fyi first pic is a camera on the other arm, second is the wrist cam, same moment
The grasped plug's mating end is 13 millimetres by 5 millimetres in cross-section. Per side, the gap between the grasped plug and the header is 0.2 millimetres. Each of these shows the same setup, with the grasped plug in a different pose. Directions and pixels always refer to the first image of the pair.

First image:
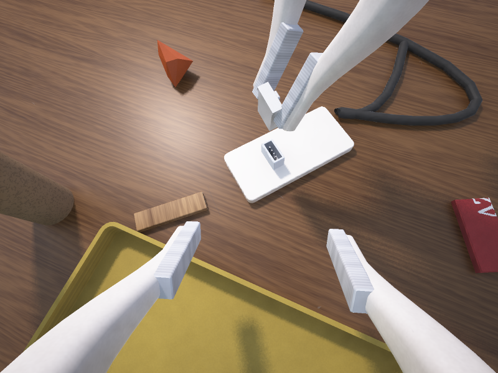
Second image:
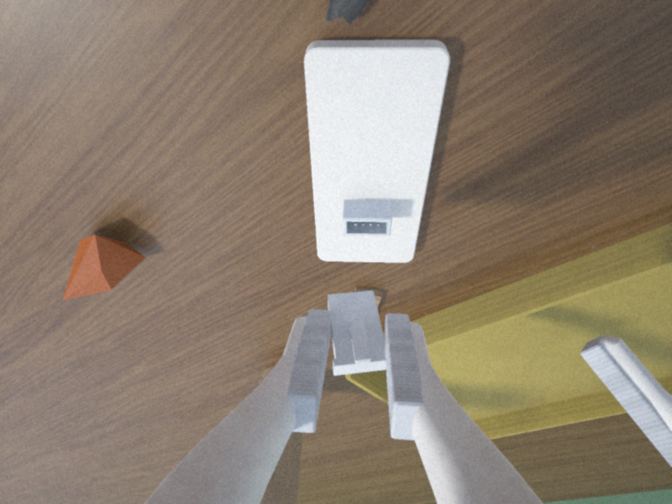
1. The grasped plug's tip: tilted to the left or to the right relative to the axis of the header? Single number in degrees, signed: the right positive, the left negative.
-2
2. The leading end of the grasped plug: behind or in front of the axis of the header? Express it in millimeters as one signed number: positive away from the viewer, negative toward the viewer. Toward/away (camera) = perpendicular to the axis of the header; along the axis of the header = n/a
3.3

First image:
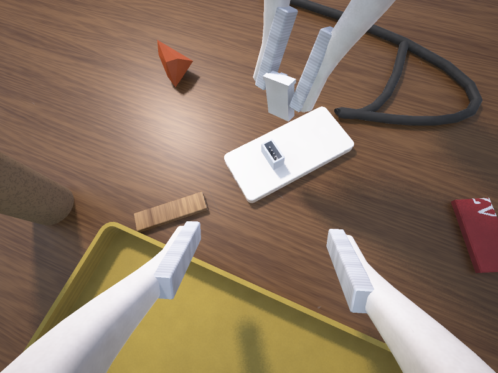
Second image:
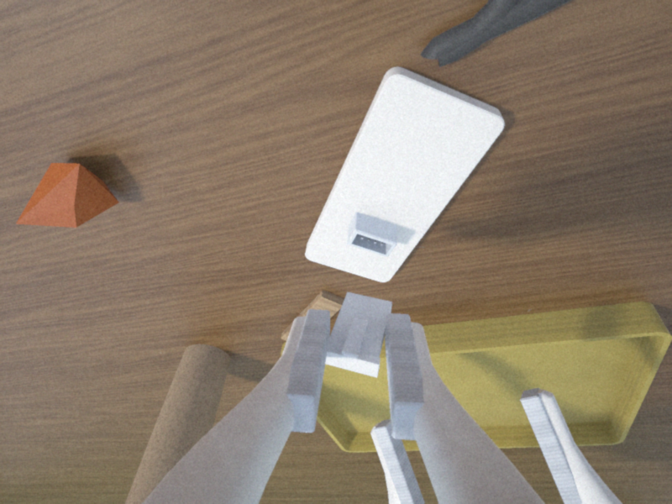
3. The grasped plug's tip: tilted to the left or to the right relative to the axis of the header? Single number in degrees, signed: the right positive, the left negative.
8
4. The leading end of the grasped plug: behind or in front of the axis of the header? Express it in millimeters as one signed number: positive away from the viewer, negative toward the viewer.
5.1

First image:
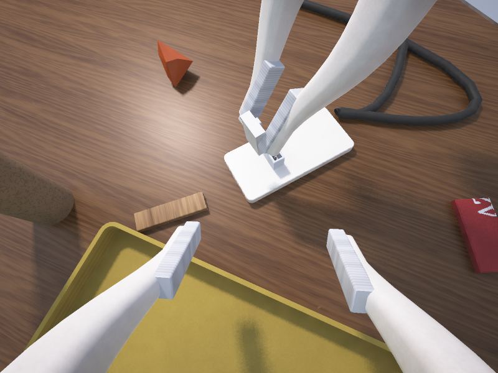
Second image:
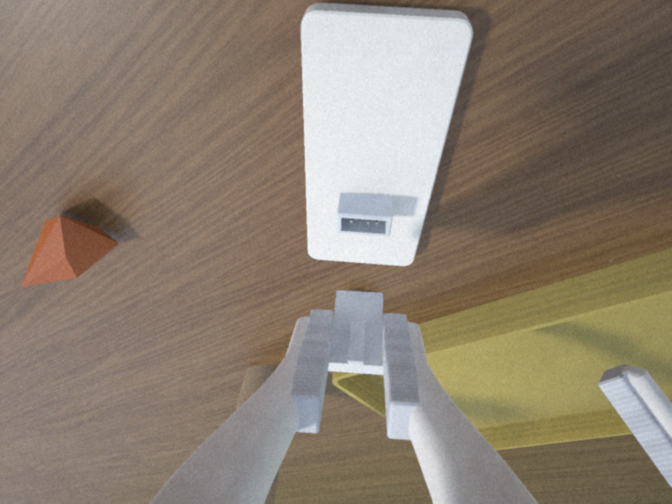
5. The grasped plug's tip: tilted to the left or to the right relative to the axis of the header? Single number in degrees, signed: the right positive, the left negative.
4
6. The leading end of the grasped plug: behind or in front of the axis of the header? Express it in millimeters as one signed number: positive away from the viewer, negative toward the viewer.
-6.2
